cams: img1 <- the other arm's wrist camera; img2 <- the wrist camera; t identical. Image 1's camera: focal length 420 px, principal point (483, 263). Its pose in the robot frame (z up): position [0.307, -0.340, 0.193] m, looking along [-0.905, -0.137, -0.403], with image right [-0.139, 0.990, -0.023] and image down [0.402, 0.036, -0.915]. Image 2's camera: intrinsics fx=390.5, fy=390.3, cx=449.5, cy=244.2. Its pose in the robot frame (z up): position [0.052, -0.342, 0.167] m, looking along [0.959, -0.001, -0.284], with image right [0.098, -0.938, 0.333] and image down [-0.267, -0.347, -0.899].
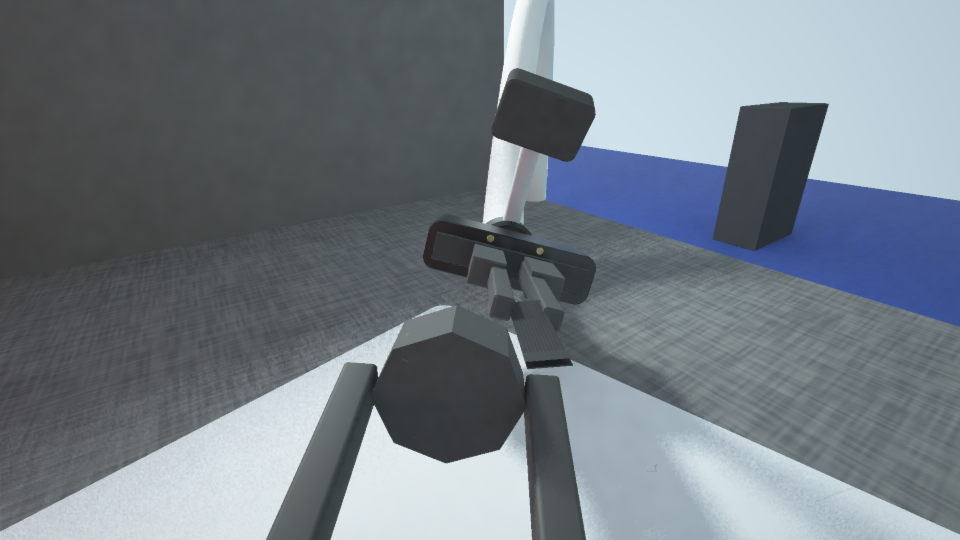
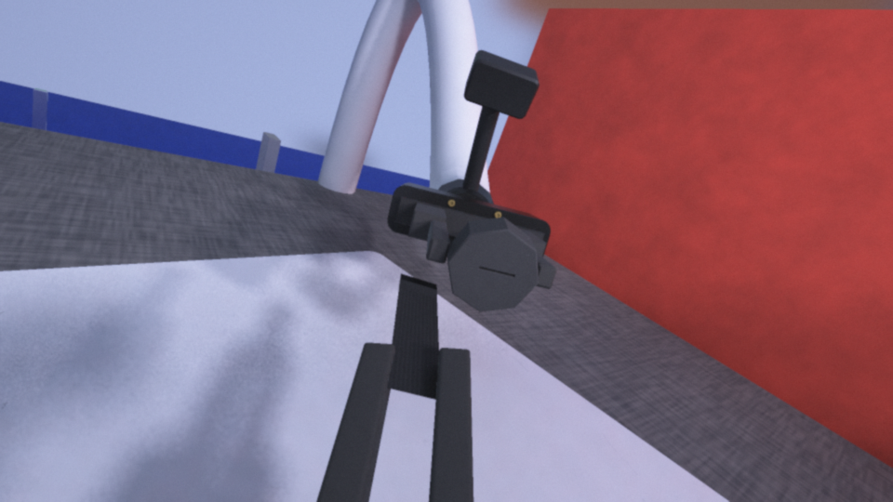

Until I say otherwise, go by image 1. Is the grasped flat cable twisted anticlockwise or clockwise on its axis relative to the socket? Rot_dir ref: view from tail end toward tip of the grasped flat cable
Clockwise

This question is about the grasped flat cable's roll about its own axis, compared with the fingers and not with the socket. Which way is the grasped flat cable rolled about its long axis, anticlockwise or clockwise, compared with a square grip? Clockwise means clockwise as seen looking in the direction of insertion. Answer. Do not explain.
Clockwise

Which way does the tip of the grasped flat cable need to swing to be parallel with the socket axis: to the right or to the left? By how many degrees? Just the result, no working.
5° left

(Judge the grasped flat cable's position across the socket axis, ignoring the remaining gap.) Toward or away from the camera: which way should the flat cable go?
Toward the camera

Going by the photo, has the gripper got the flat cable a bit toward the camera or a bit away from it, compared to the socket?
A bit away from the camera, 9.4 mm.

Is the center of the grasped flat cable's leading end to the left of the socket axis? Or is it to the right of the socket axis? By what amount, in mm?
30.7 mm right

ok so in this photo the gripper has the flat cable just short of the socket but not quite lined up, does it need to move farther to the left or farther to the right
farther to the left

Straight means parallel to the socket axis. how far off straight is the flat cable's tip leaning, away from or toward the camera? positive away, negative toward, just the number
-3°
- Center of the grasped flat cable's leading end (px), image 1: (549, 366)
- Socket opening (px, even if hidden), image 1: (449, 364)
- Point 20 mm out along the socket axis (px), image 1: (455, 331)
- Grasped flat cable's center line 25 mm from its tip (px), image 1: (536, 332)
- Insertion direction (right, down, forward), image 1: [-0.02, 0.33, -0.94]
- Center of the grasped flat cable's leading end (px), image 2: (418, 279)
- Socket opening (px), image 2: (496, 272)
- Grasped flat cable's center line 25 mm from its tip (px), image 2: (417, 318)
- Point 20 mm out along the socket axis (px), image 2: (502, 295)
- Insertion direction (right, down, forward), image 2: [0.01, -0.38, 0.93]
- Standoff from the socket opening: 11.4 mm
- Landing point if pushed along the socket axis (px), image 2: (421, 266)
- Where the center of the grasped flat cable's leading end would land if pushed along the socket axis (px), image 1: (554, 388)

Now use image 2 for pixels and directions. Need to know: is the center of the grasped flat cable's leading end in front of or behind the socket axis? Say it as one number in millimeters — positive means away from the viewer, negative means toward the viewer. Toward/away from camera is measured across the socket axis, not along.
-3.3

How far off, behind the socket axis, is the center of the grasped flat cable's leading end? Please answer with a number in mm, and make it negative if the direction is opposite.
-3.3
